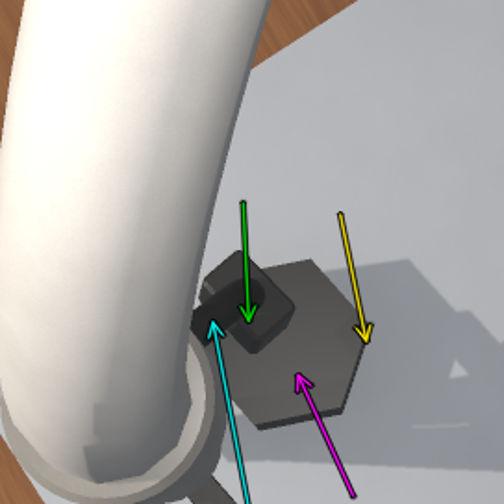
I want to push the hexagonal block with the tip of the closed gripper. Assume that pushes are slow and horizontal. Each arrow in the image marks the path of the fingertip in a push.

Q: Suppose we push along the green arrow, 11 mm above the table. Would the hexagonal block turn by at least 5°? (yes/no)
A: yes

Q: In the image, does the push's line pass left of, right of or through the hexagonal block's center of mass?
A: Left of it

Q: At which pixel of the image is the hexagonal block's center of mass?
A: [284, 346]

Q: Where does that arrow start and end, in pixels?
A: From [243, 202] to [248, 320]
